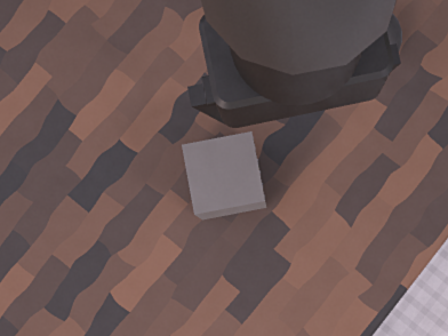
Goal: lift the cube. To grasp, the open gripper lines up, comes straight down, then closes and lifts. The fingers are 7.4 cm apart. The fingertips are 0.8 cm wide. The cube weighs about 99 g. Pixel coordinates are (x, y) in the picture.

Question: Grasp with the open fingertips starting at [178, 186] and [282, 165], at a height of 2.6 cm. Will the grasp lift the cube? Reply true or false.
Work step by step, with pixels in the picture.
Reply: Way in: clear.
The fingers overlap it by 2.2 cm from their tips.
Width at the pads: 4.7 cm
Once gripped, the pads press on it head-on.
Weight: about 99 g
Center of mass: [226, 177], 0.1 cm horizontally from the middle of where it's gripped
The pads can hold that.
Answer: true
